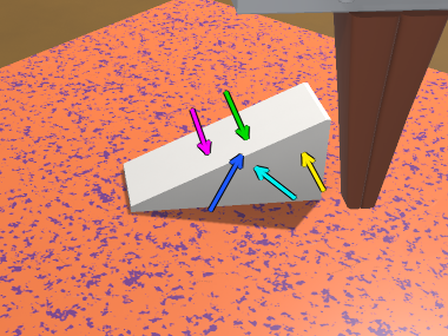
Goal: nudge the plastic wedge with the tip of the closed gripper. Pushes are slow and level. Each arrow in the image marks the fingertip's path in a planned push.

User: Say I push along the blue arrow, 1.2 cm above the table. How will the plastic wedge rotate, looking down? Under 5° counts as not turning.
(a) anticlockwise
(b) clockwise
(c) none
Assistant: b
